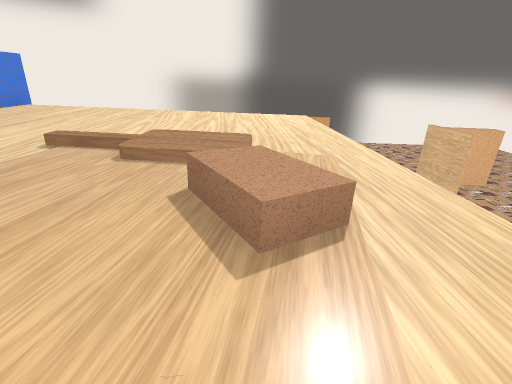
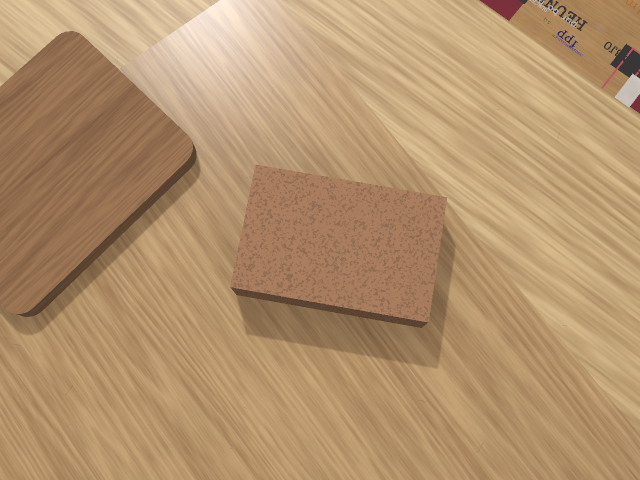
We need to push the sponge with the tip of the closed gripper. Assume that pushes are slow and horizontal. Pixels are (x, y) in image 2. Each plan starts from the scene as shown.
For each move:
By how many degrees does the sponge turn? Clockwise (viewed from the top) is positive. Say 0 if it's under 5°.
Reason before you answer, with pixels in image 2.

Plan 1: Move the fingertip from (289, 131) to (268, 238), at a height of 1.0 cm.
Center of mass: (339, 247)
Looking along the push, its line passes 4.1 cm right of the center of mass.
Pushing on the right turns it counterclockwise.
Answer: -32

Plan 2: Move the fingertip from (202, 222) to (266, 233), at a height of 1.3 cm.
Center of mass: (339, 247)
Looking along the push, its line passes 0.1 cm left of the center of mass.
That leaves almost no lever to turn it.
Answer: 0

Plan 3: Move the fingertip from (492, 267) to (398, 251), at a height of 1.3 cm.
Center of mass: (339, 247)
Looking along the push, its line passes 0.4 cm right of the center of mass.
That leaves almost no lever to turn it.
Answer: 0

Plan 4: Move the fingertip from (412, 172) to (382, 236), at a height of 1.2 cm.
Center of mass: (339, 247)
Looking along the push, its line passes 1.9 cm left of the center of mass.
Pushing on the left turns it clockwise.
Answer: 20

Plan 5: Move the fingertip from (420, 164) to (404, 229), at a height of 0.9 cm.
Center of mass: (339, 247)
Looking along the push, its line passes 3.3 cm left of the center of mass.
Pushing on the left turns it clockwise.
Answer: 19

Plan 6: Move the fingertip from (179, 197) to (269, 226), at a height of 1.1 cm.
Center of mass: (339, 247)
The line of the push goes through the center of mass.
That leaves almost no lever to turn it.
Answer: 0

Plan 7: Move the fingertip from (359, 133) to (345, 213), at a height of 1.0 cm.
Center of mass: (339, 247)
The line of the push goes through the center of mass.
That leaves almost no lever to turn it.
Answer: 0
